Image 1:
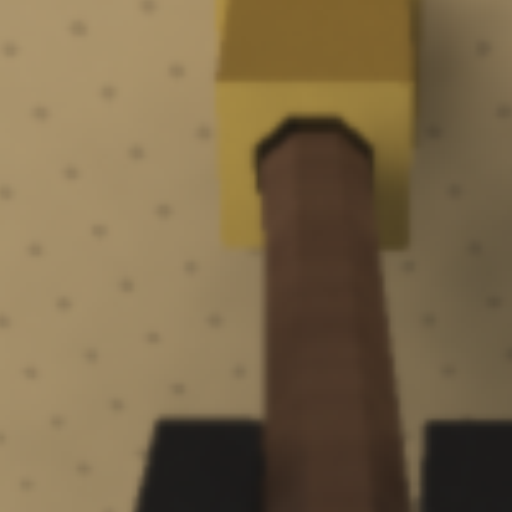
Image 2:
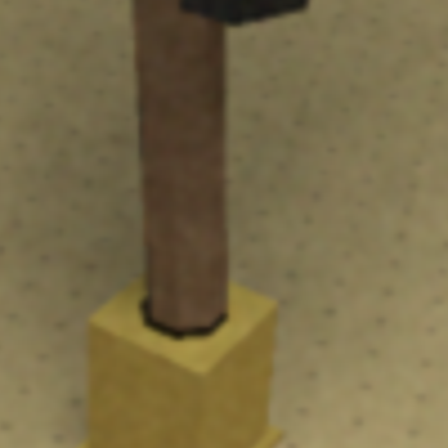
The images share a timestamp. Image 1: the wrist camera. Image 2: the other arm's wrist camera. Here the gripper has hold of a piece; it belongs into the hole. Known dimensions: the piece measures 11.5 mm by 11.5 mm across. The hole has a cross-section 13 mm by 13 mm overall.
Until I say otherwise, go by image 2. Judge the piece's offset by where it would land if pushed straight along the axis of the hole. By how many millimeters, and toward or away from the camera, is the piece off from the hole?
1.0 mm away from the camera.
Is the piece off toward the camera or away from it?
away
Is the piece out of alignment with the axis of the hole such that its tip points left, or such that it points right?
right
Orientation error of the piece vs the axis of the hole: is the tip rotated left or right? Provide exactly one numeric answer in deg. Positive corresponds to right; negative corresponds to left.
3
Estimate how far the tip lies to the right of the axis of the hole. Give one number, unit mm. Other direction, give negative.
0.5
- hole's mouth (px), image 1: (314, 168)
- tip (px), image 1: (315, 180)
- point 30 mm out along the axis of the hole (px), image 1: (308, 329)
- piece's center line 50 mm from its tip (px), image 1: (333, 469)
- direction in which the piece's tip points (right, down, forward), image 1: [-0.05, -0.52, 0.85]
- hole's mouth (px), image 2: (183, 311)
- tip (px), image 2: (187, 304)
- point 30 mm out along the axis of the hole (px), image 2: (190, 141)
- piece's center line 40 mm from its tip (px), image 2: (180, 70)
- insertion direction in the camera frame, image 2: [0.00, 0.82, 0.57]
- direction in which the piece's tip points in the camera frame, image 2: [0.06, 0.82, 0.56]
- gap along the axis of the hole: 0.5 mm
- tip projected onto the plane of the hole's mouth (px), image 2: (187, 307)
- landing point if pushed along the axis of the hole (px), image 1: (315, 177)
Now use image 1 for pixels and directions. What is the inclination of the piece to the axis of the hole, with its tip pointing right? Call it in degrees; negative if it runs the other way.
-3
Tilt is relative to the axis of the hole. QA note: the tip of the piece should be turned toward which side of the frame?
Right
